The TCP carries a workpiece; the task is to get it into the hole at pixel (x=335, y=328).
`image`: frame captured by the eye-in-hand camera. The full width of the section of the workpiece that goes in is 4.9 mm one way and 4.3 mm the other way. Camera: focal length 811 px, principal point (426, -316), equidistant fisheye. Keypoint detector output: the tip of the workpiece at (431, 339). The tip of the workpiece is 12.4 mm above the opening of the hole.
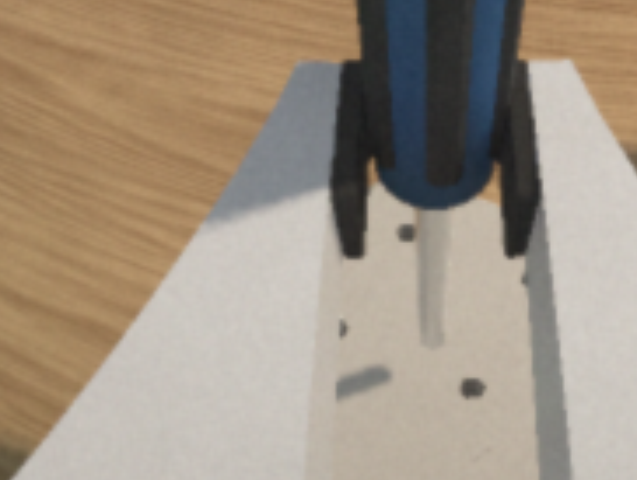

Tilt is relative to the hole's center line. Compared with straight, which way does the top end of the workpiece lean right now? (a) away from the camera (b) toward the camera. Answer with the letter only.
b

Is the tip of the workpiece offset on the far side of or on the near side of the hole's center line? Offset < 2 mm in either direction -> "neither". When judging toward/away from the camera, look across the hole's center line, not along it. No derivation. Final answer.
Near side

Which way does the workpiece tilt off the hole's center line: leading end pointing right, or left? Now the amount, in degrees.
Right, 3°

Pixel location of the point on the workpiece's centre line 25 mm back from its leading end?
(432, 297)

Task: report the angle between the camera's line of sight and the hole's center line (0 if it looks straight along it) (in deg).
29°

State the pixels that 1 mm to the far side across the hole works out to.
4.0

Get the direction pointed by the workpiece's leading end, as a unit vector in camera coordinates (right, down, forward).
[0.00, 0.89, 0.46]

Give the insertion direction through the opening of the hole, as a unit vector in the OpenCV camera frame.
[-0.04, 0.96, 0.26]

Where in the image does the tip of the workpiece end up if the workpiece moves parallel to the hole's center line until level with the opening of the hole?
(428, 367)
